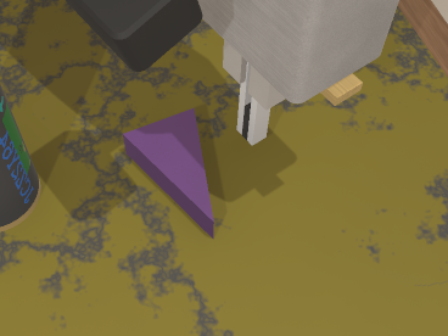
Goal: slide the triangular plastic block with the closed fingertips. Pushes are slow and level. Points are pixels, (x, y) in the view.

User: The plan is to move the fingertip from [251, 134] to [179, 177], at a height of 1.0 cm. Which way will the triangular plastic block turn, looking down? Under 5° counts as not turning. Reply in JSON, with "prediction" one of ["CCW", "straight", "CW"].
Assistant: {"prediction": "CW"}

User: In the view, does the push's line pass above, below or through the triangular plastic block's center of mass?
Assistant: Below it

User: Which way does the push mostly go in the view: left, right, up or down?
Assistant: left
